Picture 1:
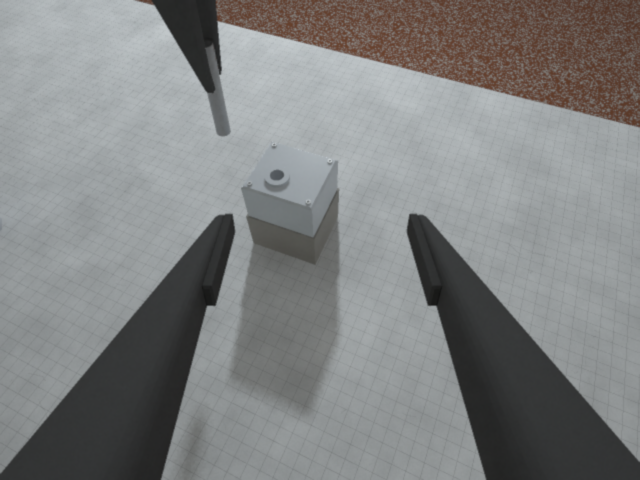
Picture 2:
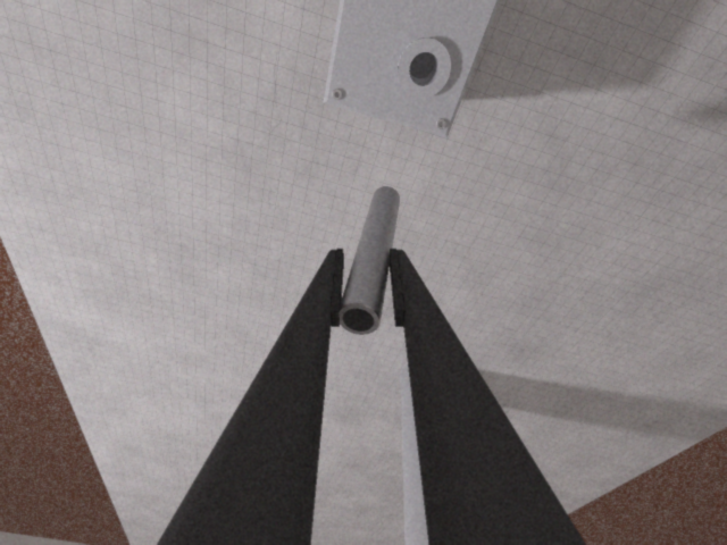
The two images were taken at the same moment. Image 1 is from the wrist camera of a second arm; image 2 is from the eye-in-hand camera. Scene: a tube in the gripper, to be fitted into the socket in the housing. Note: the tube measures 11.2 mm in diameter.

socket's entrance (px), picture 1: (277, 175)
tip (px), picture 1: (223, 131)
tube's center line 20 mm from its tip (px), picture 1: (218, 109)
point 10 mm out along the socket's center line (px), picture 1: (275, 166)
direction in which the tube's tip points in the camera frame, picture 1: [0.00, 0.61, 0.79]
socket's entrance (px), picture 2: (424, 69)
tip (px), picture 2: (386, 199)
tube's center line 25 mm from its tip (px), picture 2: (379, 230)
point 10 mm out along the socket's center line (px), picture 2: (426, 73)
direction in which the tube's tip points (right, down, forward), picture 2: [0.15, -0.60, 0.78]
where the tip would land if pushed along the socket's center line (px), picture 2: (386, 171)
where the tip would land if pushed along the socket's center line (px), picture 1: (230, 158)
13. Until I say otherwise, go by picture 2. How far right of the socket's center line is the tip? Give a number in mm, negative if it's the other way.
-21.1
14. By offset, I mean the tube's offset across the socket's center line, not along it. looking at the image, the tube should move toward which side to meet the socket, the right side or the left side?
the right side
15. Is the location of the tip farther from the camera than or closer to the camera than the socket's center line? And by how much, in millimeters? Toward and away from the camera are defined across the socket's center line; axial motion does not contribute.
38.8 mm farther
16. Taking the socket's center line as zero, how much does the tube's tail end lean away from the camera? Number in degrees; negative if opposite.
-1
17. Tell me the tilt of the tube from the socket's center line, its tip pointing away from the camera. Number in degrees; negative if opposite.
1
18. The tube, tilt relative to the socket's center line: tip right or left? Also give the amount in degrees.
5 degrees right
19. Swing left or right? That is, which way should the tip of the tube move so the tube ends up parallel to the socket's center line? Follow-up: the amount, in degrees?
5 degrees left
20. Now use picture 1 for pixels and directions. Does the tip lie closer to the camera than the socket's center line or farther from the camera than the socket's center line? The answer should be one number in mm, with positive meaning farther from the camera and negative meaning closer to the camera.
28.0
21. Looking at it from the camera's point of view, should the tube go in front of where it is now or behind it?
front
